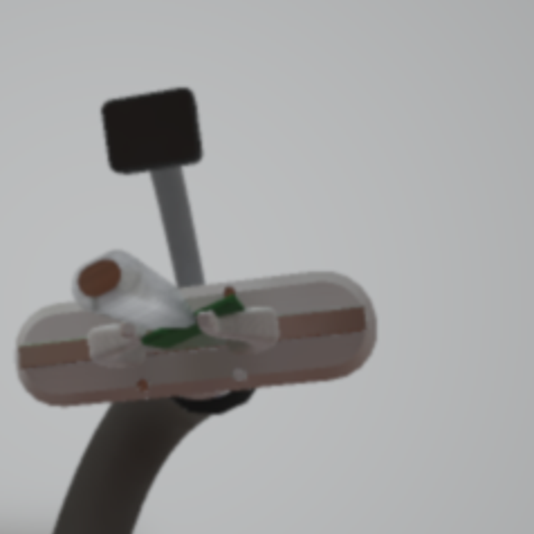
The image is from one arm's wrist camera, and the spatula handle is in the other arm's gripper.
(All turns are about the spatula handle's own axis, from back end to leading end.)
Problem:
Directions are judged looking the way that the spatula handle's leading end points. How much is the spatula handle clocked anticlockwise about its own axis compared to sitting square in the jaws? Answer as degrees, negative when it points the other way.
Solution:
-18

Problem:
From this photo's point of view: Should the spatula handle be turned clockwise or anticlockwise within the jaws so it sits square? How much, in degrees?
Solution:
clockwise, 18°
